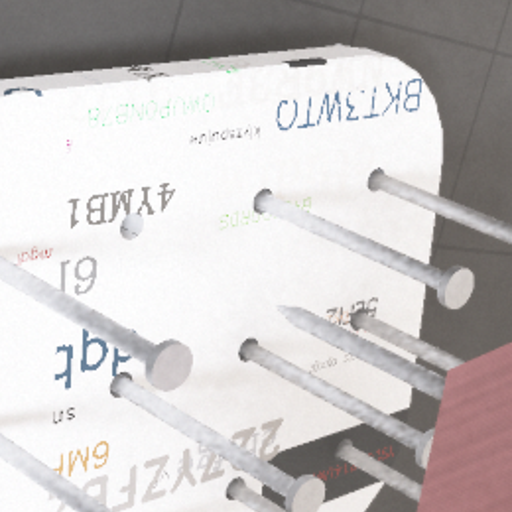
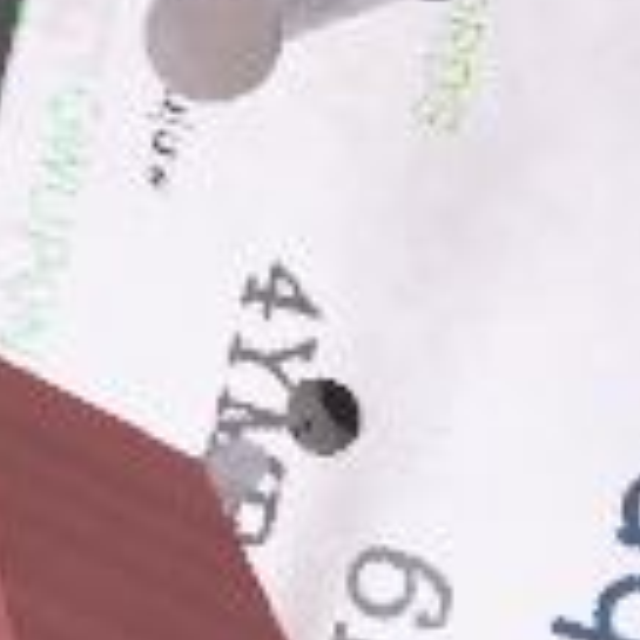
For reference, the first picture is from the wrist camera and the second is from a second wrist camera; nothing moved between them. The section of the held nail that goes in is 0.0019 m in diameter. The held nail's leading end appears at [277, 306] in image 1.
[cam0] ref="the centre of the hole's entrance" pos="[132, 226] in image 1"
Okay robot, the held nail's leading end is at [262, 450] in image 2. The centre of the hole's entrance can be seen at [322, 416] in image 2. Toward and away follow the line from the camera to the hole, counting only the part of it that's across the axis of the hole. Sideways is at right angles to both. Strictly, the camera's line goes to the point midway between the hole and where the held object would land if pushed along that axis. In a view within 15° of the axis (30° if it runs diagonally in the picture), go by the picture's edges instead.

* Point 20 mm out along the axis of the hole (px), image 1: [260, 290]
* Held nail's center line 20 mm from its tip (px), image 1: [425, 380]
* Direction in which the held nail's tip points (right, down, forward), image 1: [-0.70, -0.29, 0.65]
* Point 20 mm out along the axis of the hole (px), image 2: [169, 515]
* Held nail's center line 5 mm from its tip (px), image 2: [218, 478]
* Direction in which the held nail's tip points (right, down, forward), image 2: [0.45, -0.11, 0.88]
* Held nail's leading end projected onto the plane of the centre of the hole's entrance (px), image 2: [403, 360]
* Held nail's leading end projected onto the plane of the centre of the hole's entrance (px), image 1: [153, 244]
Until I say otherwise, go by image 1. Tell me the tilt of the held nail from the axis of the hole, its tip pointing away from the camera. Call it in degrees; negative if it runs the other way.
1
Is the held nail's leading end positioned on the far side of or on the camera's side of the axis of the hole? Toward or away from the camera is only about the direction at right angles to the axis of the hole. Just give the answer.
Far side
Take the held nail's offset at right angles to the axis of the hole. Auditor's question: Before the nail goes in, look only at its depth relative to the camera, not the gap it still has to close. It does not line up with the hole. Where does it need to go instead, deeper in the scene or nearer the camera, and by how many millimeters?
Nearer the camera, 4 mm
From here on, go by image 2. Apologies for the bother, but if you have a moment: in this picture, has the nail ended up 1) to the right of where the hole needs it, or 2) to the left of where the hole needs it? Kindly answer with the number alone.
1
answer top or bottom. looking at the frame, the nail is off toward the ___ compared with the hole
top
